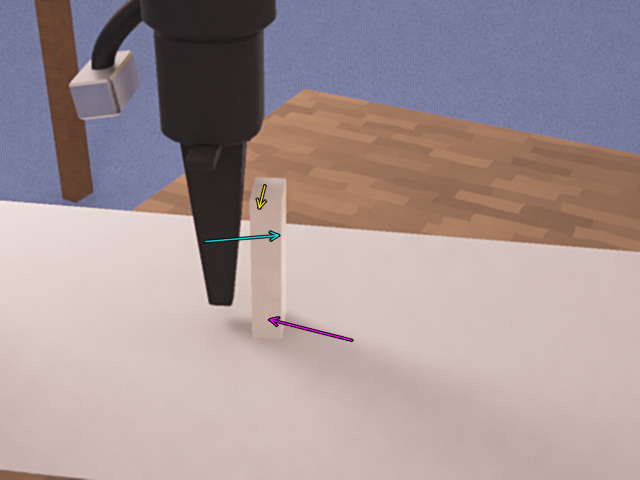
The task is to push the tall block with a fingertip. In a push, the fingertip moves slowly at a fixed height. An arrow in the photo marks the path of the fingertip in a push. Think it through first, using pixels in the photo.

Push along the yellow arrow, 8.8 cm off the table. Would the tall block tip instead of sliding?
Center of mass: (268, 259)
Path: (264, 185) to (259, 207)
The push is 8.8 cm up, and the edge of the base is 1.6 cm past the center of mass.
Tipping takes table friction over about 0.2, and most tables have more.
Answer: Yes.
